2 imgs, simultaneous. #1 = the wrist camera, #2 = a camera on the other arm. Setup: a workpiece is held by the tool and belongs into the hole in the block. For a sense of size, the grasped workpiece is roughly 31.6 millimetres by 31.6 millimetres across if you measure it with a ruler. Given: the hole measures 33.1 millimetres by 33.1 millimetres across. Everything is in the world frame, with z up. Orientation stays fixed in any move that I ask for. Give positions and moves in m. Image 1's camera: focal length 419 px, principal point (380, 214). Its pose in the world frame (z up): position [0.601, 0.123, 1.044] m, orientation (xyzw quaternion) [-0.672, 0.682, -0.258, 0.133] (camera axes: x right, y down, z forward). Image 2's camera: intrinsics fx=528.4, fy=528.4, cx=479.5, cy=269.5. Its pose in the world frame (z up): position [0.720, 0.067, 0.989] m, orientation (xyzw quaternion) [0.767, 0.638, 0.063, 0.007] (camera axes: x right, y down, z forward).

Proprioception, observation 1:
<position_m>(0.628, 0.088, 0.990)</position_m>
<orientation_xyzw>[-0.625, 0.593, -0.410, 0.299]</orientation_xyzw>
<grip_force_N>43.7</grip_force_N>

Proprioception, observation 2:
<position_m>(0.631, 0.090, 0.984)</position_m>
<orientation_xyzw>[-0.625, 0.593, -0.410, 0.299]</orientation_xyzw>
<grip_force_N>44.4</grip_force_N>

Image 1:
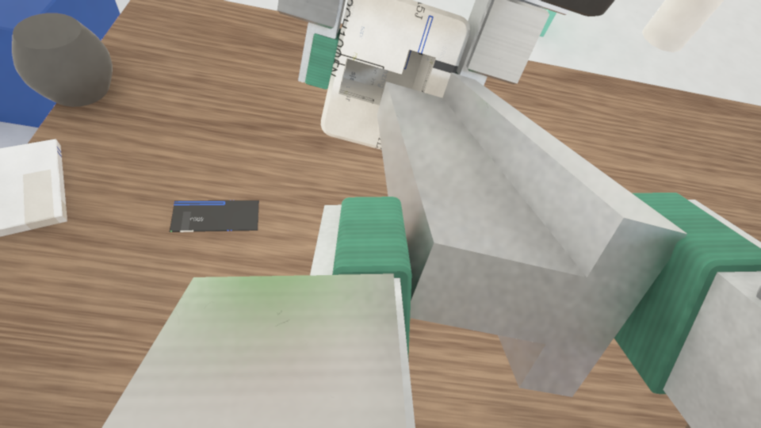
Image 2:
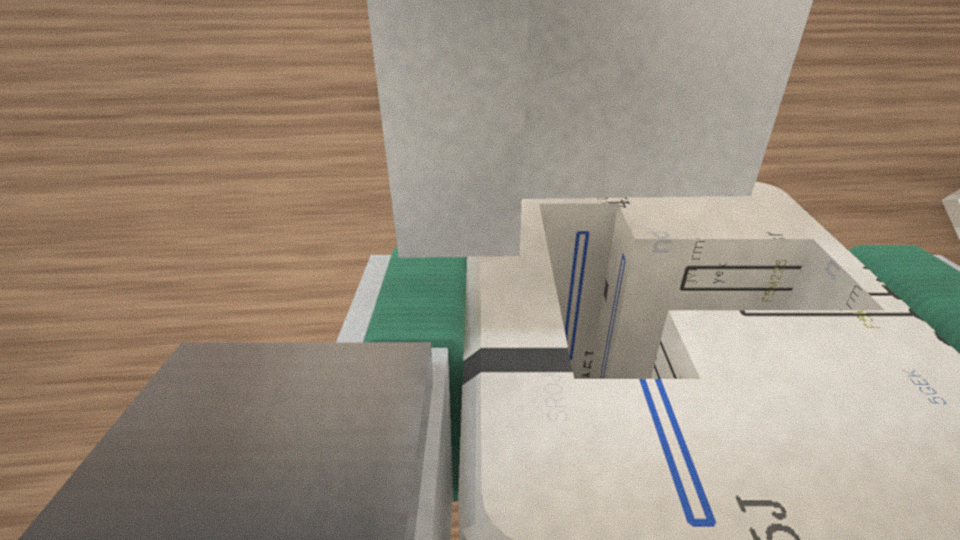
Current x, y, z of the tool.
(0.631, 0.090, 0.984)
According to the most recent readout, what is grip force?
44.4 N
